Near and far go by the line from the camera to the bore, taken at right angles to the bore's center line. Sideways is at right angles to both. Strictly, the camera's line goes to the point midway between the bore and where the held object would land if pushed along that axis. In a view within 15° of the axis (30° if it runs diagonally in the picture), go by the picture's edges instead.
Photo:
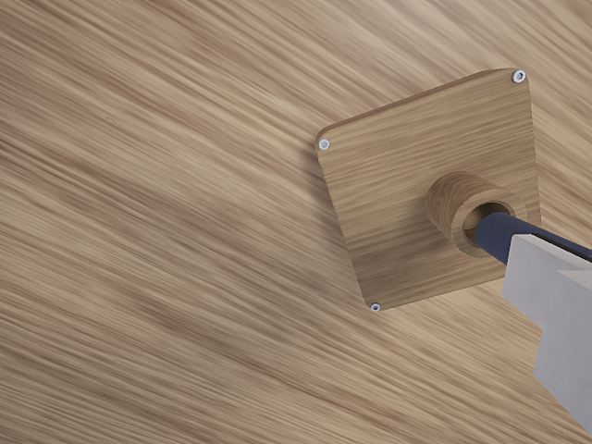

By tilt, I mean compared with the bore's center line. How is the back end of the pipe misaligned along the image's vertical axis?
Tilted up
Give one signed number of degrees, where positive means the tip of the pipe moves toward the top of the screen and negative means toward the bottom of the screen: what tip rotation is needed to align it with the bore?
5
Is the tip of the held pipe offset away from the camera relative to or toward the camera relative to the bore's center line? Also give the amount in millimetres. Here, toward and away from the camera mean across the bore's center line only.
toward, 1.3 mm
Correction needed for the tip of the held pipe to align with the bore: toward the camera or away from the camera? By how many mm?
away, 1.3 mm
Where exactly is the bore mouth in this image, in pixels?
(489, 225)
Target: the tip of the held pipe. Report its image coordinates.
(496, 232)
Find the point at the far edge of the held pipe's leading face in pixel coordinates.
(511, 243)
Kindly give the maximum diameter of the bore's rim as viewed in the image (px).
50 px
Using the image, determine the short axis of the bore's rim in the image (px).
39 px
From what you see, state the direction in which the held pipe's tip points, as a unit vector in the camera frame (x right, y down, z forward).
[0.01, -0.28, 0.96]
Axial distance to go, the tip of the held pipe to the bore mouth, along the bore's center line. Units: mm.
8.8 mm
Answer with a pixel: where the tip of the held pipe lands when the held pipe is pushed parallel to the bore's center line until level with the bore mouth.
(485, 225)
